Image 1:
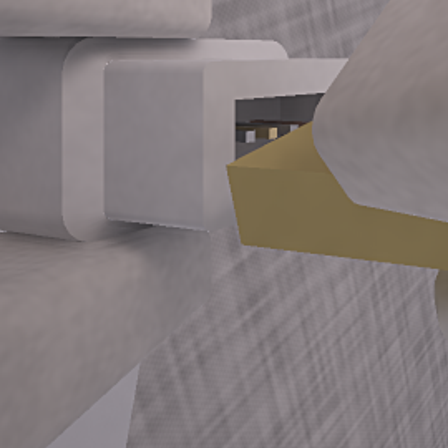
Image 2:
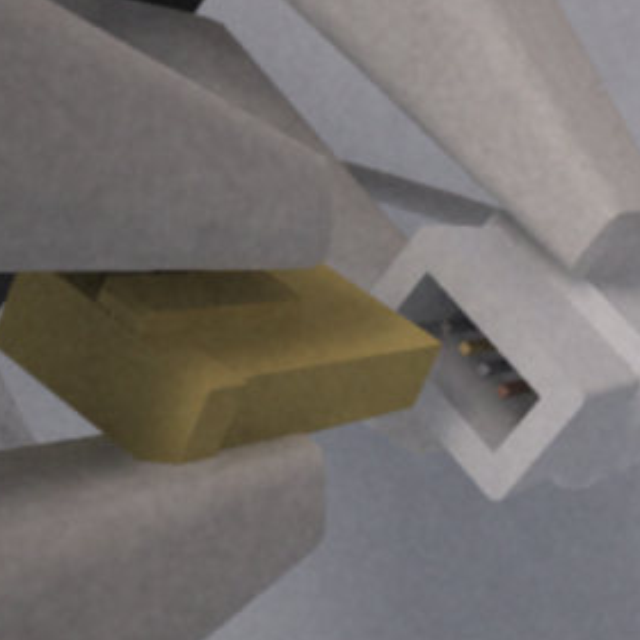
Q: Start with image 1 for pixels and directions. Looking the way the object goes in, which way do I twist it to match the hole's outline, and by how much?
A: Clockwise, 14°

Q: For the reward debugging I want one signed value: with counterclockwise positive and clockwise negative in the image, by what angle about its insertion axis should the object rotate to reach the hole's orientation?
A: -14°

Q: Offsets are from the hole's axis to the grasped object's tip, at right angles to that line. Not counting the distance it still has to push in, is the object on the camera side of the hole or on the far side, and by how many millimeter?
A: On the camera side, 4.4 mm.

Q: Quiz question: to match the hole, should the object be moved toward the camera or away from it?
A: Away from it

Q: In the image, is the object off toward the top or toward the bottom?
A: Bottom

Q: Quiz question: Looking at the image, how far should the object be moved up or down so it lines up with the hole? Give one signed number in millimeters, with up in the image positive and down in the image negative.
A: +2.0 mm

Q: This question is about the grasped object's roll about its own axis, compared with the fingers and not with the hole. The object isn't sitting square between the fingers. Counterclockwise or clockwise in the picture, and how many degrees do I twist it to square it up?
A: Counterclockwise, 28°

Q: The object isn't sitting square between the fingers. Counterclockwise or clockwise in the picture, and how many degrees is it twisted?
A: Clockwise, 28°
